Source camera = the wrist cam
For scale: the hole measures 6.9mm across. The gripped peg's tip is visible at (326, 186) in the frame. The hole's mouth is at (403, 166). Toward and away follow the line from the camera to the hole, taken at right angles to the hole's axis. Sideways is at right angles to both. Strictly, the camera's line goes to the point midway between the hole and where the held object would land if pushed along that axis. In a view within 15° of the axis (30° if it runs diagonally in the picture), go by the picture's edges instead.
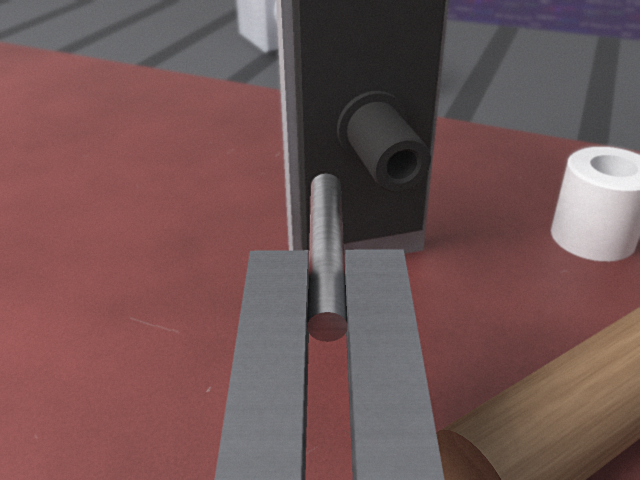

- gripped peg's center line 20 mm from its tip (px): (326, 244)
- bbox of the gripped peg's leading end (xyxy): [311, 173, 340, 199]
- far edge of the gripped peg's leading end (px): (333, 197)
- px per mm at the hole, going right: 4.8
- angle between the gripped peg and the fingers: 0.0 degrees
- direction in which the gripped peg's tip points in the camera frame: [0.01, -0.58, 0.81]
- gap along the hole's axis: 2.6 mm
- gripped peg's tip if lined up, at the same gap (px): (407, 172)
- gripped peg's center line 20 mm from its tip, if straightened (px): (356, 243)
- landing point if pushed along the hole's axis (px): (322, 180)

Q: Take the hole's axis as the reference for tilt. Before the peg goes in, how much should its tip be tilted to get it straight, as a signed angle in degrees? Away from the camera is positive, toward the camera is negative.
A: -8.0°

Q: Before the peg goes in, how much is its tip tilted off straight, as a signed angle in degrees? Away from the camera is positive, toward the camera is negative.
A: +8.0°

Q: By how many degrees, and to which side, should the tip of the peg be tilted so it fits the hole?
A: 13.0° to the left

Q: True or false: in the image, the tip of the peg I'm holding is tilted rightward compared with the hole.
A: True

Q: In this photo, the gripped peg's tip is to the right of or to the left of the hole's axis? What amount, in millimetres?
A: left, 15.5 mm
